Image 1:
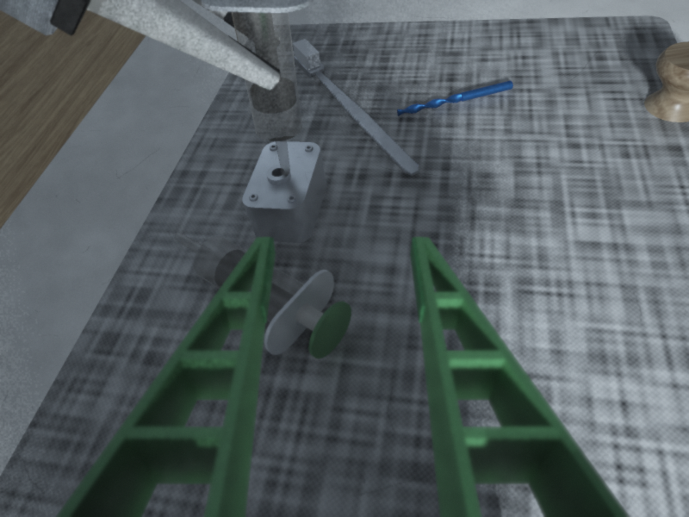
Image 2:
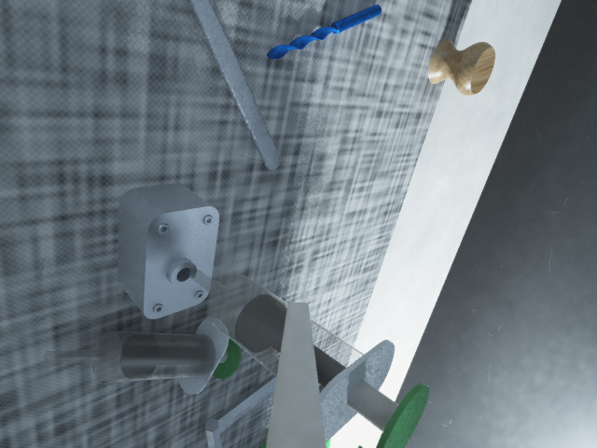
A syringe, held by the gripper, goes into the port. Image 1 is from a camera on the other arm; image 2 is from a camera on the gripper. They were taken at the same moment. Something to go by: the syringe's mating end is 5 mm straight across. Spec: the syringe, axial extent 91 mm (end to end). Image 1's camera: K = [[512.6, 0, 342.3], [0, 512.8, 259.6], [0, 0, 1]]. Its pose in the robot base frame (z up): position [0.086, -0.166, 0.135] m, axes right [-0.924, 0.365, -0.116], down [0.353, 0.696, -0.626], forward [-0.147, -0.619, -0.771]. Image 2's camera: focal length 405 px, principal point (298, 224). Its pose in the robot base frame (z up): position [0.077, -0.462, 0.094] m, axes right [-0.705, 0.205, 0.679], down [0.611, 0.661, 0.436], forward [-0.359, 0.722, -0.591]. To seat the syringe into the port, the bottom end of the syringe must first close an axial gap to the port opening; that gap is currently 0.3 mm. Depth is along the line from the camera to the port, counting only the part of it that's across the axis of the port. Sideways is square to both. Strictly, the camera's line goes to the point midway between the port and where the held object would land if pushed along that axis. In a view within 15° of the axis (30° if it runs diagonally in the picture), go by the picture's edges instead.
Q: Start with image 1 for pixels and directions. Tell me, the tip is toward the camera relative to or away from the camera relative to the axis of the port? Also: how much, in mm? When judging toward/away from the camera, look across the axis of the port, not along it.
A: Toward, 2 mm
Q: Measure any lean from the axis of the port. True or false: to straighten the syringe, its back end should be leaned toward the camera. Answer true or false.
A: true
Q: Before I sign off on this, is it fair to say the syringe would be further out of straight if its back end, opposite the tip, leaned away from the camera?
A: Yes
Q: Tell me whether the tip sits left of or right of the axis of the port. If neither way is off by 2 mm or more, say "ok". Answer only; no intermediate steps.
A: Right
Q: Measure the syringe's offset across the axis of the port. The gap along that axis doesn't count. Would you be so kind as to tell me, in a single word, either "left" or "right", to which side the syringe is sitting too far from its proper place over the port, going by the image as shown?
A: right
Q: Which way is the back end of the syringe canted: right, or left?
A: It's canted right.
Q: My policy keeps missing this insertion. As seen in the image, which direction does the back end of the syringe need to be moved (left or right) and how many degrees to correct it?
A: Left, 4.7 degrees
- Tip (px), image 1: (286, 172)
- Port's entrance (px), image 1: (278, 172)
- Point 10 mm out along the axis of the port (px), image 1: (273, 155)
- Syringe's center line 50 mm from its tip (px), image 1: (268, 66)
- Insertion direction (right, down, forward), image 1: [0.12, 0.63, 0.77]
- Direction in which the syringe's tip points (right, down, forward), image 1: [0.05, 0.68, 0.73]
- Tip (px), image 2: (193, 273)
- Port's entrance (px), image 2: (184, 274)
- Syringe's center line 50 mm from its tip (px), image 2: (287, 342)
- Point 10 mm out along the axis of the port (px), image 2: (198, 289)
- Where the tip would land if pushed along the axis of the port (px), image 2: (193, 272)
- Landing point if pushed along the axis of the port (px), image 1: (286, 172)
